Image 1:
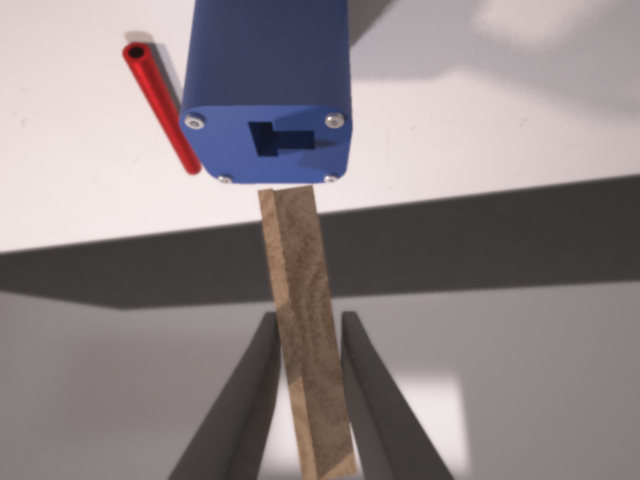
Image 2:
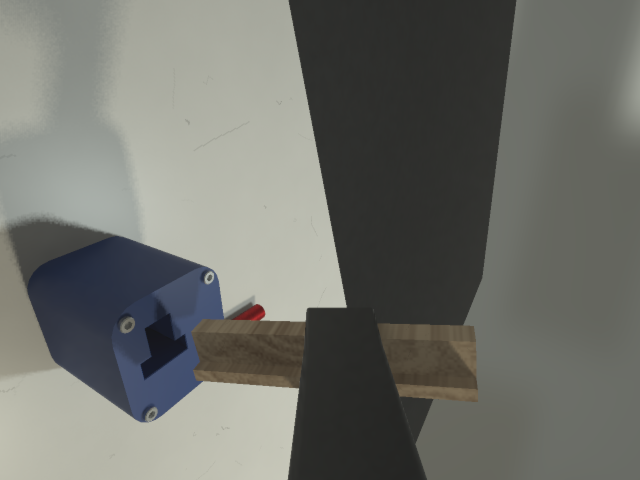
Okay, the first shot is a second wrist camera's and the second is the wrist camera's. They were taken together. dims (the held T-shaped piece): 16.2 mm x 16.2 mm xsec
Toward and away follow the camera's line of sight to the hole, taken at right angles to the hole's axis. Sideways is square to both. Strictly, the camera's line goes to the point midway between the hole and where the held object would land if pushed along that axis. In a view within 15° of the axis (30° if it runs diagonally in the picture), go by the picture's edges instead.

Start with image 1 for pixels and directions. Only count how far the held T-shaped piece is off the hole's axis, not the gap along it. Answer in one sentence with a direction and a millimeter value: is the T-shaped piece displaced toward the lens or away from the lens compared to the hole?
It is displaced 6.0 mm away from the lens.
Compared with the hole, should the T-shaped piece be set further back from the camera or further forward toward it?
Further forward
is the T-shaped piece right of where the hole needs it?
yes
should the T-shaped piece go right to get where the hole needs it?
no
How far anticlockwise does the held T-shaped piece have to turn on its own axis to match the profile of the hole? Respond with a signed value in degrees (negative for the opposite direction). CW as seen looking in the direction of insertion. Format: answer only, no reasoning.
+1
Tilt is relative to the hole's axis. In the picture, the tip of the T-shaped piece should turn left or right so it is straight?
right
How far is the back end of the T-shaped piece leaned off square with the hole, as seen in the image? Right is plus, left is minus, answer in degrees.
10°
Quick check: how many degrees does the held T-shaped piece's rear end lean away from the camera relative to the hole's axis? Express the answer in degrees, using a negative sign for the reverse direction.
+17
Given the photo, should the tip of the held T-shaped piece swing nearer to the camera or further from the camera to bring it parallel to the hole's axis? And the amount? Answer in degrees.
further, 17°
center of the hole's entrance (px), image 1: [284, 140]
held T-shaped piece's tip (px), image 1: [286, 190]
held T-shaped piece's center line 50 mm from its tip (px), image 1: [311, 350]
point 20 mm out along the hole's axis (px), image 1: [282, 201]
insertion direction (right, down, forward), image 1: [-0.01, -0.95, 0.31]
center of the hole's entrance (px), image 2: [162, 342]
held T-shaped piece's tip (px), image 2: [202, 345]
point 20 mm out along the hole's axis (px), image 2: [202, 364]
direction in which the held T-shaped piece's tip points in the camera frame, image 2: [-0.96, 0.04, 0.29]
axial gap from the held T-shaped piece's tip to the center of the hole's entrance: 13.5 mm
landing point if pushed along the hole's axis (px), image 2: [176, 332]
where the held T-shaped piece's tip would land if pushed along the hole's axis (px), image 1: [287, 151]
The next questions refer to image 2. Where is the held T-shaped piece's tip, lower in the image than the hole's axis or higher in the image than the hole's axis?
higher
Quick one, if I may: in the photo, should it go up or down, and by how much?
Down, 5.2 mm
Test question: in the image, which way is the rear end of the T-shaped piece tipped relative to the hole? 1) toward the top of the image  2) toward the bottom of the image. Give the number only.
1
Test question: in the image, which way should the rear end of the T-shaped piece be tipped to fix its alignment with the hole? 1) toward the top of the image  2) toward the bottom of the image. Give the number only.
2
